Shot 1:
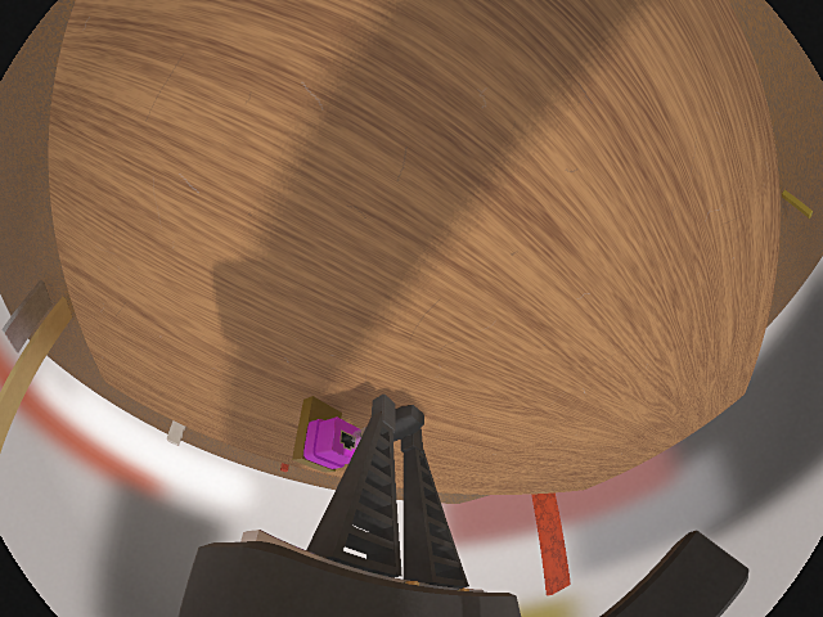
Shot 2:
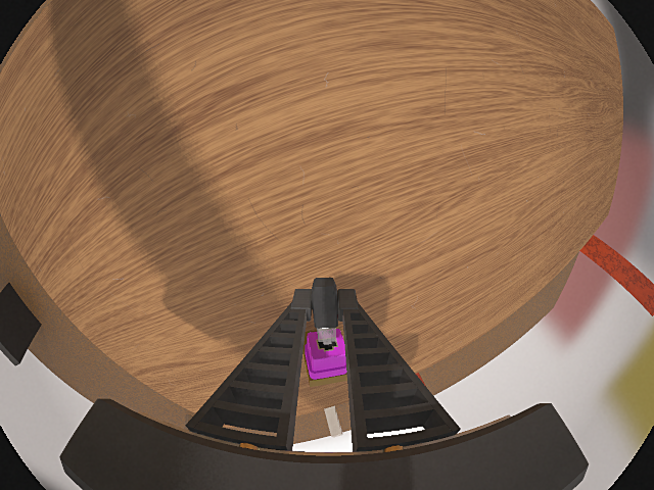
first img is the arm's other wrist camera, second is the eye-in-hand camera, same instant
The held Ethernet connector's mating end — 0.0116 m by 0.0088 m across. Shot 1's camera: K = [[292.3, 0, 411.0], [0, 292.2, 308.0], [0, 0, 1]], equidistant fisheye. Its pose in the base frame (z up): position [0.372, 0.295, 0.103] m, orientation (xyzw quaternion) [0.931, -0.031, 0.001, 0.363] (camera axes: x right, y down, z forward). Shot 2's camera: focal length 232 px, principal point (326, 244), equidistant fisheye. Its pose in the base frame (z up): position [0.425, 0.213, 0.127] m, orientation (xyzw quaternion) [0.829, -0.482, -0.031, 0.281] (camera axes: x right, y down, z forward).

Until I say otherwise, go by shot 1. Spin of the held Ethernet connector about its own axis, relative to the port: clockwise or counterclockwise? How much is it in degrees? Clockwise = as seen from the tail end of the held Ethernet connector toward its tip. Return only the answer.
13 degrees clockwise

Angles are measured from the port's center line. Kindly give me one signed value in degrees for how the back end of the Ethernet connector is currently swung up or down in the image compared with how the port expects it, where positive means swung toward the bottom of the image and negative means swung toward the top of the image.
-7°

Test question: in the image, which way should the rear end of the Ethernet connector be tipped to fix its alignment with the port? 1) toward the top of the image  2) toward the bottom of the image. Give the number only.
2

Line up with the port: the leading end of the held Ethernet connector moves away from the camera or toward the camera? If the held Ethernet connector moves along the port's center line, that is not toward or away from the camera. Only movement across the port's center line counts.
Away

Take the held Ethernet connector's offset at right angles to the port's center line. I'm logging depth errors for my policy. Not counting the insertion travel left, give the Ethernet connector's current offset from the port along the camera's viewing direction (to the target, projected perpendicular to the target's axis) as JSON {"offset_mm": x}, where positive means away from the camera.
{"offset_mm": -3}

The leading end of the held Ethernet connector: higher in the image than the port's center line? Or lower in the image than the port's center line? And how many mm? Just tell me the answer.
3 mm lower

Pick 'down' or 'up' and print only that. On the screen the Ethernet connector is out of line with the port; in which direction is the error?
down
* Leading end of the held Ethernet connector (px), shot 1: (359, 441)
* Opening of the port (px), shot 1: (348, 439)
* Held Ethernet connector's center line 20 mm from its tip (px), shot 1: (383, 431)
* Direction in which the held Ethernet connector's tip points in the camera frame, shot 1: [-0.78, 0.54, 0.32]
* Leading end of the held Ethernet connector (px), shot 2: (327, 338)
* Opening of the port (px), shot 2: (327, 343)
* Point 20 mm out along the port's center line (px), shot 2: (328, 325)
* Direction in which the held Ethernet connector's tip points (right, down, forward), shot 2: [0.05, 0.91, 0.42]
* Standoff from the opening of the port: 11 mm
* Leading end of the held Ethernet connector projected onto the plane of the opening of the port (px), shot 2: (326, 347)
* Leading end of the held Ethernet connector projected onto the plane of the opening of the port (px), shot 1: (346, 444)

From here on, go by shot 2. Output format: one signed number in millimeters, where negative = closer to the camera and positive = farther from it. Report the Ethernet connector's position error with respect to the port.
-4

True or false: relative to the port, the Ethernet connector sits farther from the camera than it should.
False
